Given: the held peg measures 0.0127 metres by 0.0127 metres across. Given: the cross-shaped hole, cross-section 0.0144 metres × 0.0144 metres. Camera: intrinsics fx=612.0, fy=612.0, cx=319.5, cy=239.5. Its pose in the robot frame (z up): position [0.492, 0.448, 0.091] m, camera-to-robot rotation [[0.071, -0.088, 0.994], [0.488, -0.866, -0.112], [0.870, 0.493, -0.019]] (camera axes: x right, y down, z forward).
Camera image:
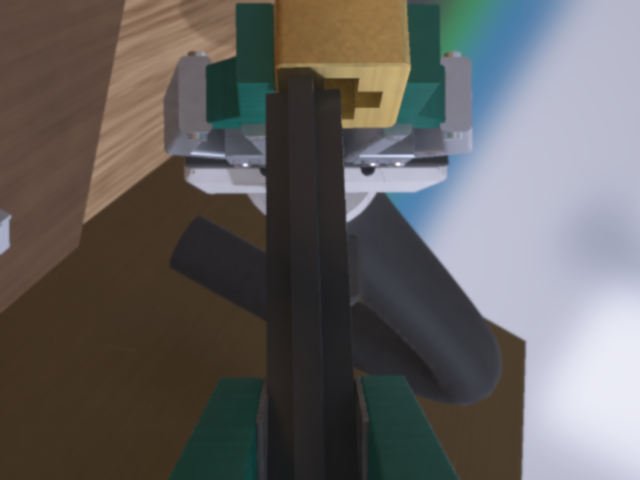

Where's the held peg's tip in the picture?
(303, 97)
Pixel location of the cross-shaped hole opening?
(340, 100)
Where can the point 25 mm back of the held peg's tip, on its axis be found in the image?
(307, 235)
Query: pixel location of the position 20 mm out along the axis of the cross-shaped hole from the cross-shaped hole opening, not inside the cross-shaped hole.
(342, 208)
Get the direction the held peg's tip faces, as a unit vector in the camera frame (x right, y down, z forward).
[-0.03, -0.95, 0.30]
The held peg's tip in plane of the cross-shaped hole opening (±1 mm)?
yes
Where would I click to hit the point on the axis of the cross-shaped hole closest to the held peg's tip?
(340, 101)
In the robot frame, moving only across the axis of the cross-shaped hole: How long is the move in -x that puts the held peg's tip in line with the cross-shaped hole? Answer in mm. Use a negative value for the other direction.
-2
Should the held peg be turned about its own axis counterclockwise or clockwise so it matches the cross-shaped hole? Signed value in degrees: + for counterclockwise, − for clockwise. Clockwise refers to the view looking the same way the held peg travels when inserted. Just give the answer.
-5
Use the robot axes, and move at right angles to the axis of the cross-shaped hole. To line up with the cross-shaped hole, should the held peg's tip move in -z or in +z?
+z
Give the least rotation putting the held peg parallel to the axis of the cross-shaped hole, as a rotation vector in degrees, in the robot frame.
[1, 0, 1]
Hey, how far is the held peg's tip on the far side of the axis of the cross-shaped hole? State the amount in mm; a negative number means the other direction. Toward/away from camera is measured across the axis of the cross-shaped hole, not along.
-2
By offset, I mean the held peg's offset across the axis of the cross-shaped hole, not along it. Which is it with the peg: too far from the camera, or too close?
Too close to the camera, 2 mm.
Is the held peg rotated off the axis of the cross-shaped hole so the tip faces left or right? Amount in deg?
1° left
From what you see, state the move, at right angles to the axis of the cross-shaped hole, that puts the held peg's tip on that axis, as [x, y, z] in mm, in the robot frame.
[2.1, 2.5, 5.6]
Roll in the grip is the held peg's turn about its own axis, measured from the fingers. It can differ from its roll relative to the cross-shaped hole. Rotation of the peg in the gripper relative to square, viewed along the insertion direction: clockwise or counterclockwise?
Counterclockwise
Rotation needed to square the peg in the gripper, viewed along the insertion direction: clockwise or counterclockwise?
Clockwise
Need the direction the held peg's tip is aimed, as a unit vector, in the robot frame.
[0.38, 0.78, -0.50]
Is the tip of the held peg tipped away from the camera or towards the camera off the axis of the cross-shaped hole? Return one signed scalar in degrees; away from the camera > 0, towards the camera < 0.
1
